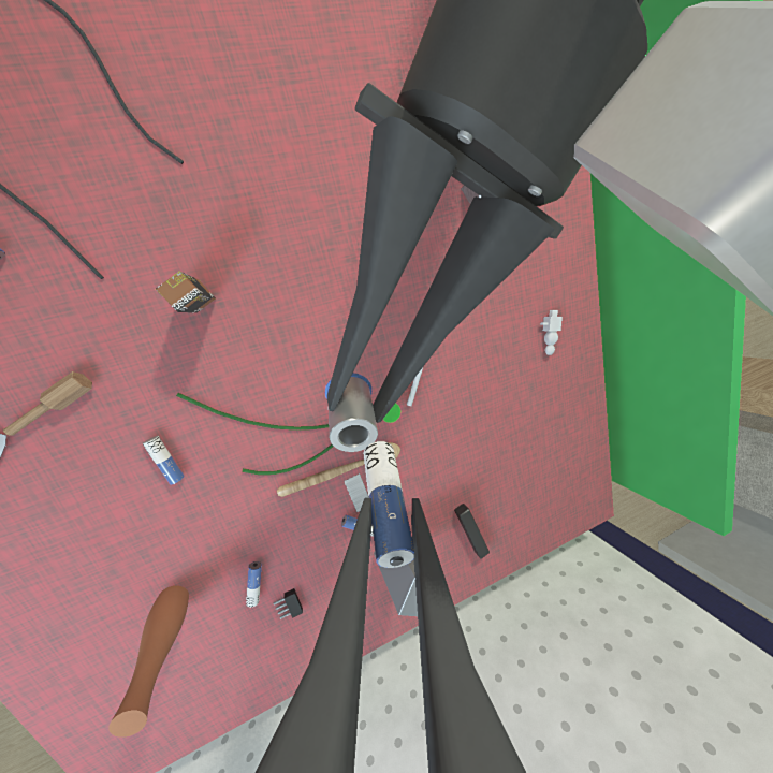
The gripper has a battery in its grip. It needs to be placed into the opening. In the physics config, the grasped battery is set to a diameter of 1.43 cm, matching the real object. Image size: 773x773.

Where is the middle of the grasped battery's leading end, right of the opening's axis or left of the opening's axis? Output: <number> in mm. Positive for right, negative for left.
+11
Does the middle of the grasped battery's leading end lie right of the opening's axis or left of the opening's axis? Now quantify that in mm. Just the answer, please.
11 mm right
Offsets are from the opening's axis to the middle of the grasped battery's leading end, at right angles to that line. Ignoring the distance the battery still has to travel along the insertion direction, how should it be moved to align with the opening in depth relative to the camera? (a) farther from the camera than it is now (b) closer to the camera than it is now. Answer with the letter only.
a
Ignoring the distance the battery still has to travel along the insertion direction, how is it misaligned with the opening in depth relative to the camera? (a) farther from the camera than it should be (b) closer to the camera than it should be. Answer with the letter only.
b
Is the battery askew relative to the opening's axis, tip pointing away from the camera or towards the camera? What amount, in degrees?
1° away
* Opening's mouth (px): (353,436)
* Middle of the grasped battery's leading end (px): (378,451)
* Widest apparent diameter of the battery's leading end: 30 px
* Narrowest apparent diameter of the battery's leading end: 20 px
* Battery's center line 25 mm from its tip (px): (386,497)
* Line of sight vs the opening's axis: 48°
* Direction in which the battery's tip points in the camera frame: [-0.14, -0.61, 0.78]
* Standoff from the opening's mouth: 14 mm
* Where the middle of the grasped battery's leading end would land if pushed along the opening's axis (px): (374,430)
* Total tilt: 1°
